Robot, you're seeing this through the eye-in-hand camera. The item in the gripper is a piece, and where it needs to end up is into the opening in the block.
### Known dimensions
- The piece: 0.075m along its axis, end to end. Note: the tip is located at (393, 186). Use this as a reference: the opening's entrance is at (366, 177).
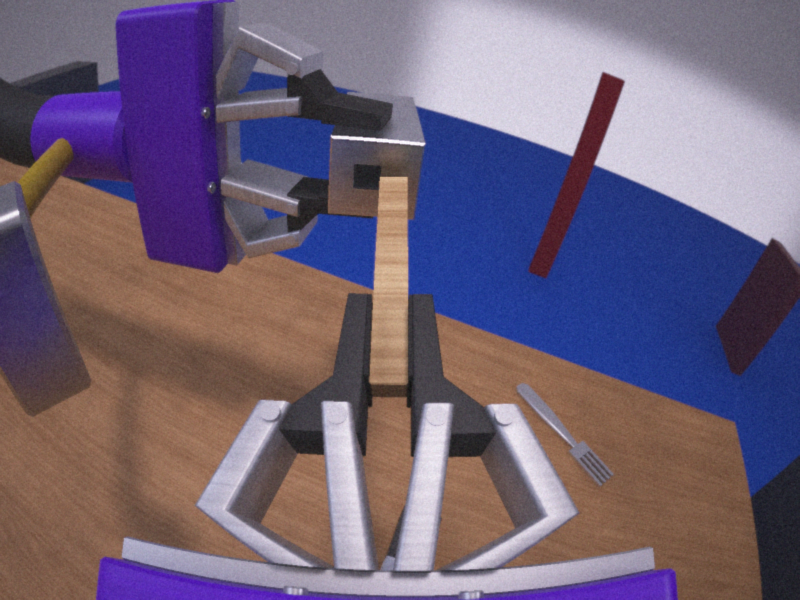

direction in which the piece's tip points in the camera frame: [0.01, -0.83, 0.55]
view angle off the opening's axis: 22.5°
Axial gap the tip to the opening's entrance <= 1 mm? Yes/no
no
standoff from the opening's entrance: 6 mm
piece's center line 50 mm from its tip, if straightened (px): (397, 265)
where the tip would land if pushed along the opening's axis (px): (393, 179)
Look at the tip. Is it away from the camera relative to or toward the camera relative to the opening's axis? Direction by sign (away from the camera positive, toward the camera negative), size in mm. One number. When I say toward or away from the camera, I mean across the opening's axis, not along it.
1
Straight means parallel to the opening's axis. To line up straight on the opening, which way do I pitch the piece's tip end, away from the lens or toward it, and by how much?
Away from the lens, 18.4°
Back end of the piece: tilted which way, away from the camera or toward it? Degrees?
Away from the camera, 18.4°
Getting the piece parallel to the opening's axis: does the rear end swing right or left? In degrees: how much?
right, 1.2°
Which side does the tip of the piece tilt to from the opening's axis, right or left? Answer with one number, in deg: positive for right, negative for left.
1.2
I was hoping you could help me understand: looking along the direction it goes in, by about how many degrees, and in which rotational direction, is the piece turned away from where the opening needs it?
6.0° counterclockwise
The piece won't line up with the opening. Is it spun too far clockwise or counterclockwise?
It's spun 6.0° too far counterclockwise.
